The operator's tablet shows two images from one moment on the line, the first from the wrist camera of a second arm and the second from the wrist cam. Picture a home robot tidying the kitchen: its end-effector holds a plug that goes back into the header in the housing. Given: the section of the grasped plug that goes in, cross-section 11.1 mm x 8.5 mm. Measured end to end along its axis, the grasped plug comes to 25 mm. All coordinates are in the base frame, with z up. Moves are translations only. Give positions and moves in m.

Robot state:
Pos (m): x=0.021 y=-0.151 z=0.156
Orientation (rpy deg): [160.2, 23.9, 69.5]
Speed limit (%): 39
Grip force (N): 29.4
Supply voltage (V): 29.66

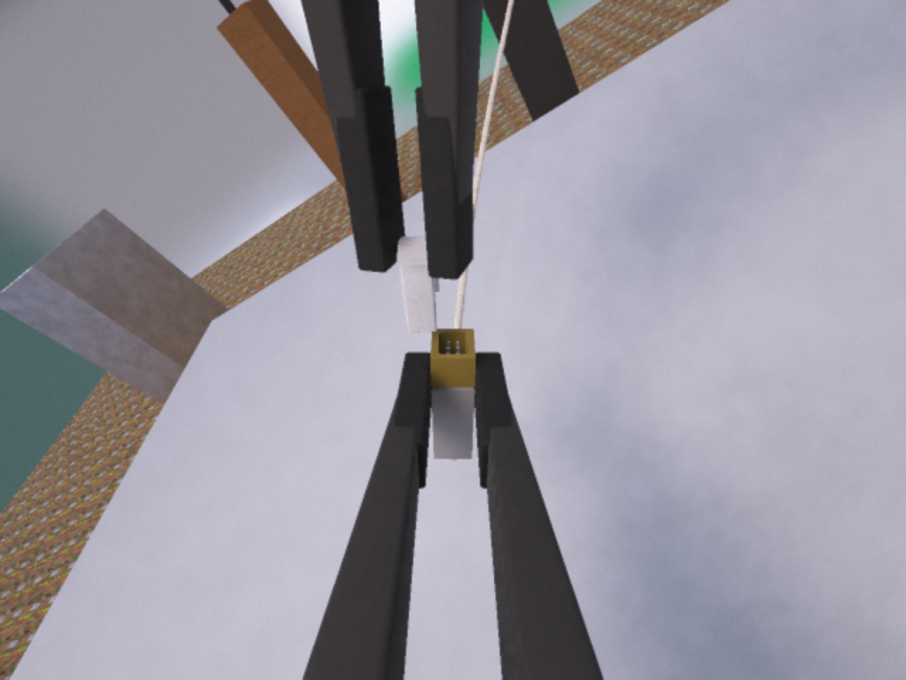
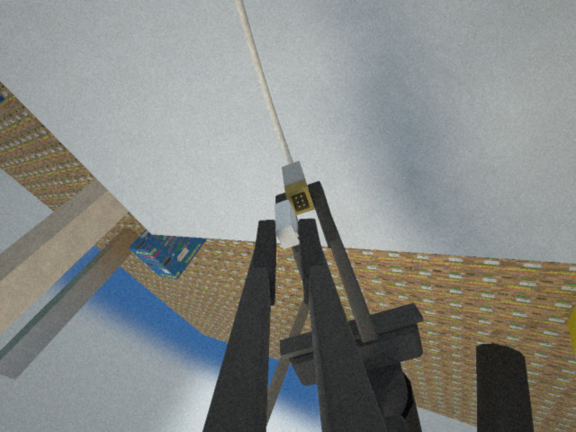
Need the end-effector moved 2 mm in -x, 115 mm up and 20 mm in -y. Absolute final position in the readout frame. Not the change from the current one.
x=0.019 y=-0.171 z=0.271
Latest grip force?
29.4 N
